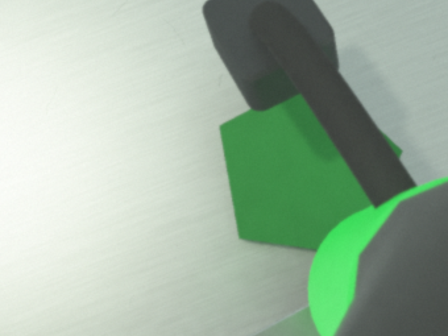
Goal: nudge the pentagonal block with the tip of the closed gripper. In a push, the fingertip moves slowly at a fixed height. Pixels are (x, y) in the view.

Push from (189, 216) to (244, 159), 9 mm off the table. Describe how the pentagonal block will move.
It slides, and turns clockwise by about 10° (seen from above).
